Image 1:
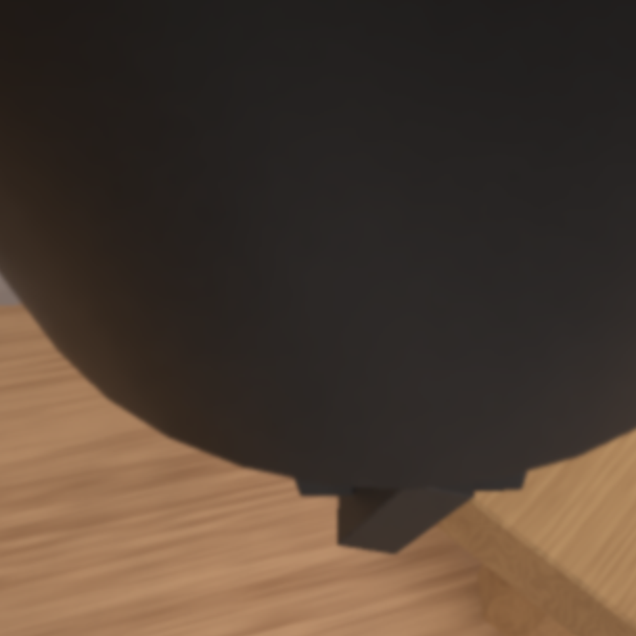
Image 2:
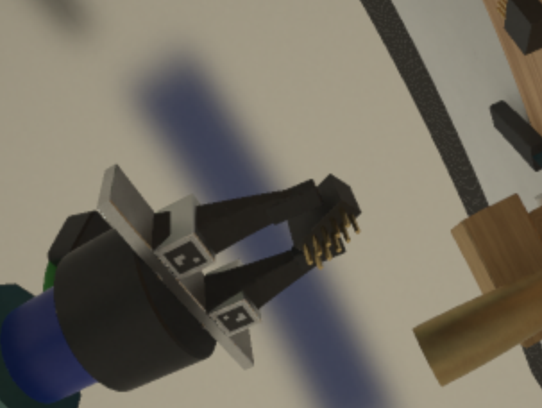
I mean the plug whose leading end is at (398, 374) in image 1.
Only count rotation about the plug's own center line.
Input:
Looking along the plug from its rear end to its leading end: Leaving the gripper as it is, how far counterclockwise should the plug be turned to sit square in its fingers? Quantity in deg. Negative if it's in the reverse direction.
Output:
27.8
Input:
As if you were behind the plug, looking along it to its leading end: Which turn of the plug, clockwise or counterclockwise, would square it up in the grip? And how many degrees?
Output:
27.8 degrees counterclockwise
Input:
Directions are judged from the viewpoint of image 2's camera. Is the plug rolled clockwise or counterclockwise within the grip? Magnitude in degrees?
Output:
27.8 degrees counterclockwise
